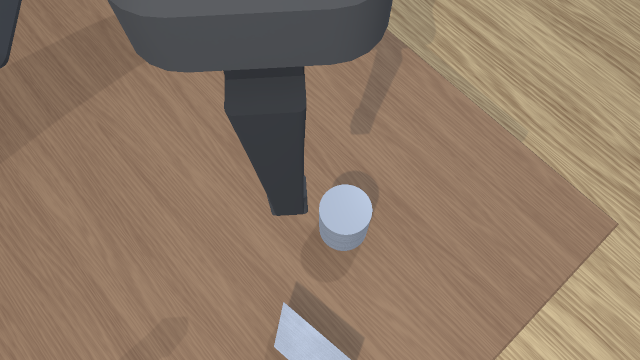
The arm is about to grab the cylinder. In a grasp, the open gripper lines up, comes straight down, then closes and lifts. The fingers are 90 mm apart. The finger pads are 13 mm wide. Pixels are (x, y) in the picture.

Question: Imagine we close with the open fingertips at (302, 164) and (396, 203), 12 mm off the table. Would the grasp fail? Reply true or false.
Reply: true
